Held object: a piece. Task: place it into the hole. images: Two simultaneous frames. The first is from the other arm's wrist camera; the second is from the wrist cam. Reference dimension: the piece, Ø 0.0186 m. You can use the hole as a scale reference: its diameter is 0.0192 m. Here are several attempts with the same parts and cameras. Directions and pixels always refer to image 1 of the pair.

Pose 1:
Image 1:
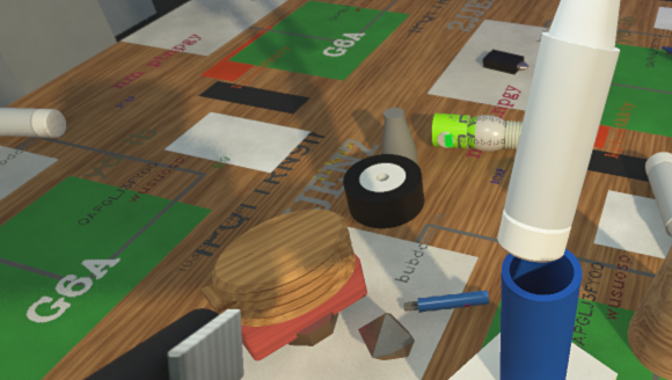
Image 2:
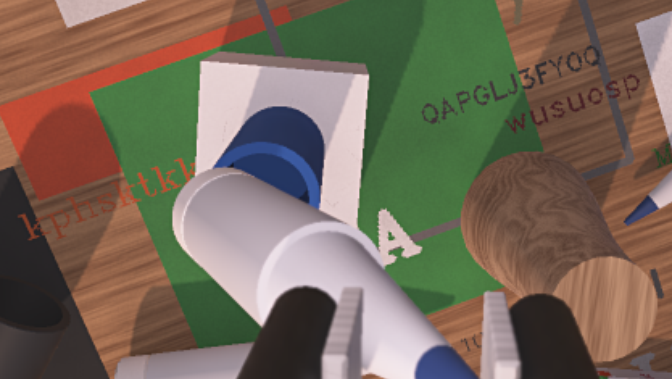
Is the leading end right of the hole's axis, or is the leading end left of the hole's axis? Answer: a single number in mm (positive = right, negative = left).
-3.7

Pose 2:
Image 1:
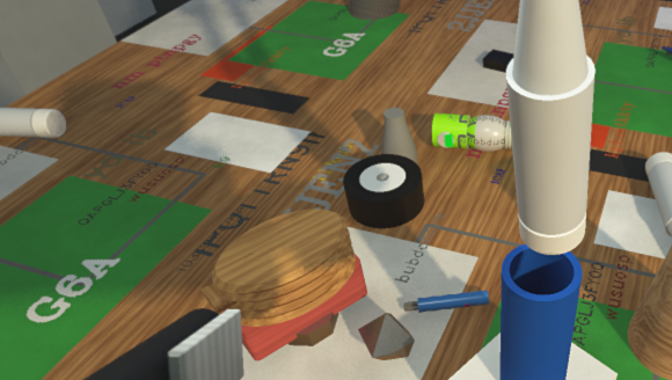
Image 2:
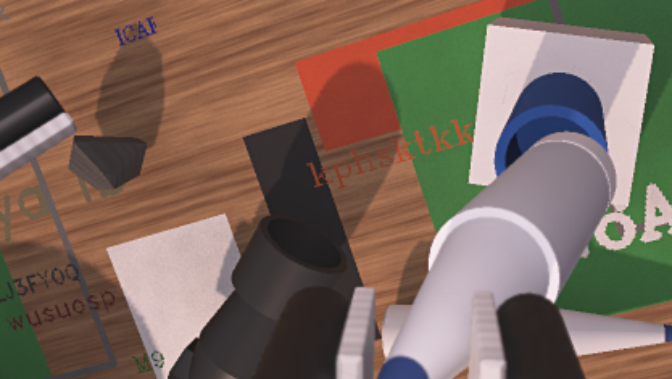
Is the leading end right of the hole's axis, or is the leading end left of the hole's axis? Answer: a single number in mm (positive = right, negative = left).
2.0

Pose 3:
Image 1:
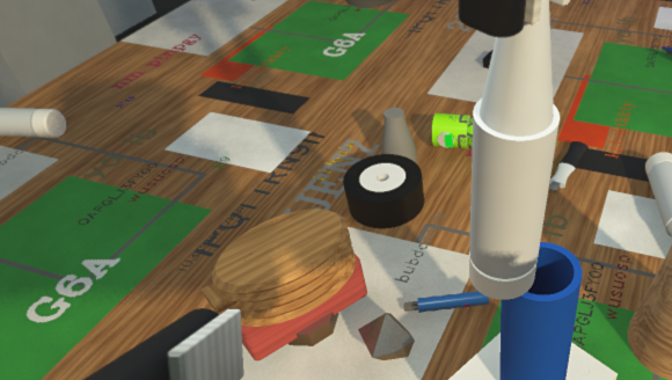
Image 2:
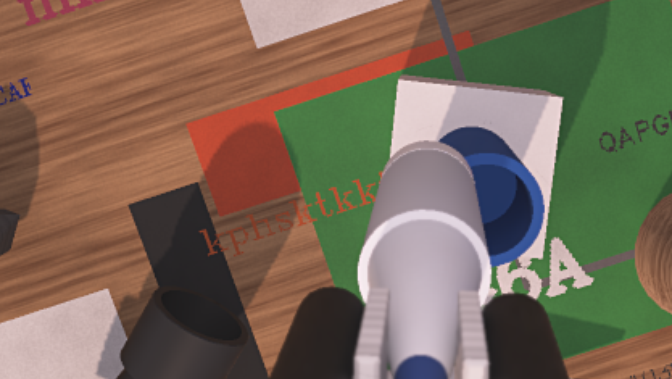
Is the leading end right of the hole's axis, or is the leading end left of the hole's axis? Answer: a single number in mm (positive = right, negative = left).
-11.5

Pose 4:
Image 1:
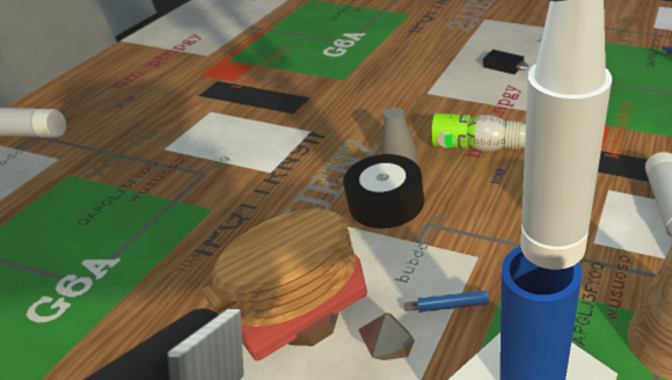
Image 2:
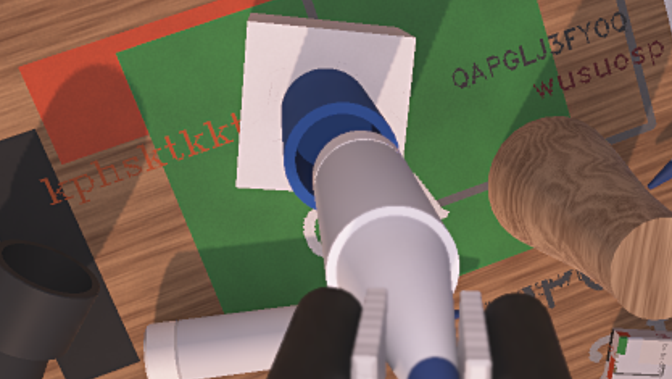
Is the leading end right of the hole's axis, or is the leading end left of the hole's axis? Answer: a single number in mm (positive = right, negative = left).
2.6

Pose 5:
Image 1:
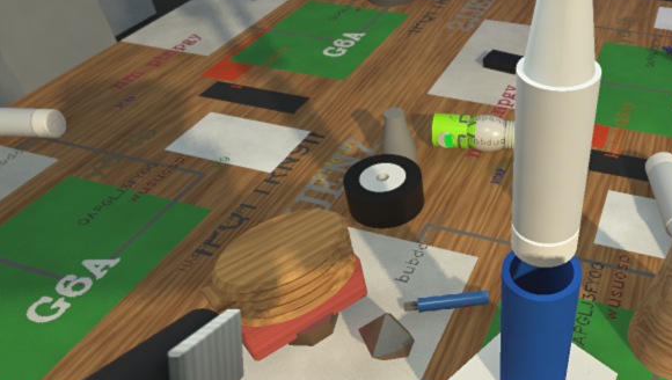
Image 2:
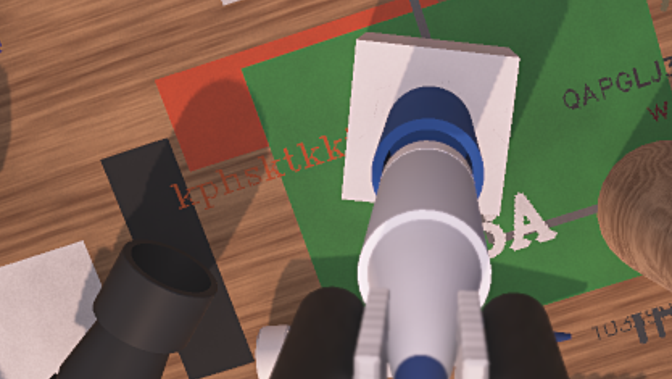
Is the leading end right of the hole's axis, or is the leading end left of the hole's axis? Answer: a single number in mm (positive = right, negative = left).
0.0
